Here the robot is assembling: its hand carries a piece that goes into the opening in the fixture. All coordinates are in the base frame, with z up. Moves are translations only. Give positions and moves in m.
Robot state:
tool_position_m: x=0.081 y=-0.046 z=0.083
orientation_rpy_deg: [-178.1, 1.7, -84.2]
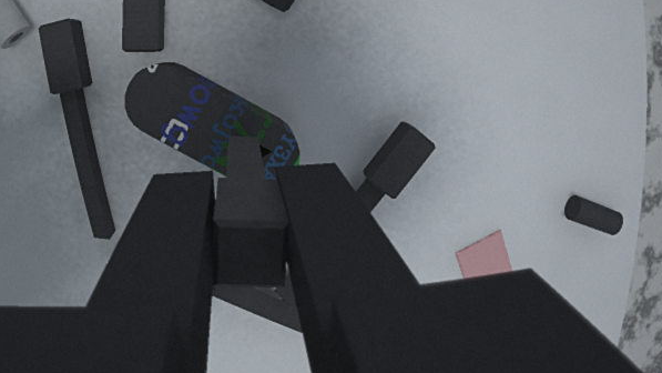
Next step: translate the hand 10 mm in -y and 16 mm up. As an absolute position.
x=0.081 y=-0.056 z=0.099
